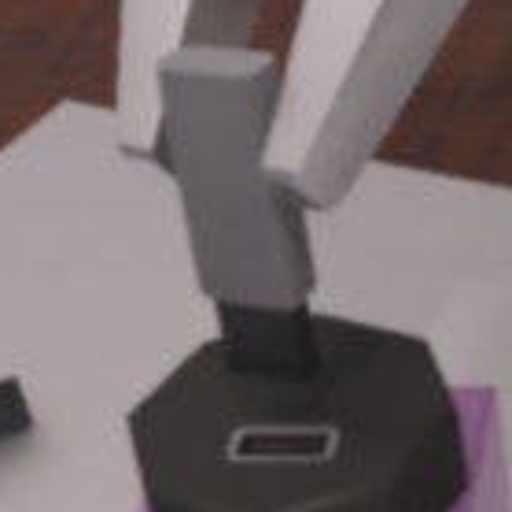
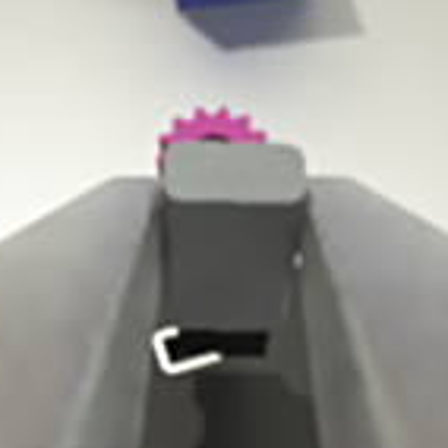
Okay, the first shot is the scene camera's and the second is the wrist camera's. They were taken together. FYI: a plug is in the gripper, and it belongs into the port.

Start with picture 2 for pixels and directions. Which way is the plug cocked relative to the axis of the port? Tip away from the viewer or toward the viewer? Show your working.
If it were straight, the plug would be seen about 28° from end-on
It's seen about 23° from end-on
Its top leans 28 - 23 = 5° toward the viewer, so its tip points away from the viewer
Final answer: Away
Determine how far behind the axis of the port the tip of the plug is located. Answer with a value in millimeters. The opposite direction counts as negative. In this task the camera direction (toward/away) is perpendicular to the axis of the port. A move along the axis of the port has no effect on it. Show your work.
Picture 2: tip at (221, 341), port at (206, 340)
Picture 1: tip at (274, 370), port at (282, 444)
Let g be the gap along the axis, d the offset away from picture 2's camera, and s the offset to the right in picture 2
s ≈ 2.1 mm
In picture 2 it looks -0.2 mm out along the axis: 0.47 g + 0.88 d - 0.01 s = -0.2
In picture 1 it looks 9.7 mm out along the axis: 0.8 g - 0.49 d + 0.35 s = 9.7
Solving: g = 8.4 mm, d = -4.7 mm
Final answer: -4.7
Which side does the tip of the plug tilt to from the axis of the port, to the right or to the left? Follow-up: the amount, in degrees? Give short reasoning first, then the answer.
Tip at (221, 341)
30 mm back along its center line: (229, 237)
If it were straight, that would be at (219, 219)
The difference has a component of 9.2 px to the right
At about 8.86 px/mm, that's 9.2 / 8.86 = 1.0 mm
Its top leans asin(1.0 / 30) = 2° that way, so its tip points to the left
Final answer: Left, 2 degrees
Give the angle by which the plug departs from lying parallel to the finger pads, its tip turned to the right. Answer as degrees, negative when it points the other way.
-2
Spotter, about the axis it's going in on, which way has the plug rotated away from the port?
Clockwise
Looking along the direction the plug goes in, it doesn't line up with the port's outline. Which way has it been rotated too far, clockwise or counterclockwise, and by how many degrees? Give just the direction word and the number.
clockwise 18
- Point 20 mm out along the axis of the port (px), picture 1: (256, 321)
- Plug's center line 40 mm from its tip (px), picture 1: (220, 92)
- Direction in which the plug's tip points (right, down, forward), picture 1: [0.11, 0.85, 0.52]
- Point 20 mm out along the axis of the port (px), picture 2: (203, 269)
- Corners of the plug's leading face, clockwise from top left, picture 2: (177, 326), (265, 327), (265, 357), (177, 356)
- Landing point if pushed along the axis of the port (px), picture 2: (221, 368)
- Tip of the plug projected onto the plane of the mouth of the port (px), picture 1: (285, 420)
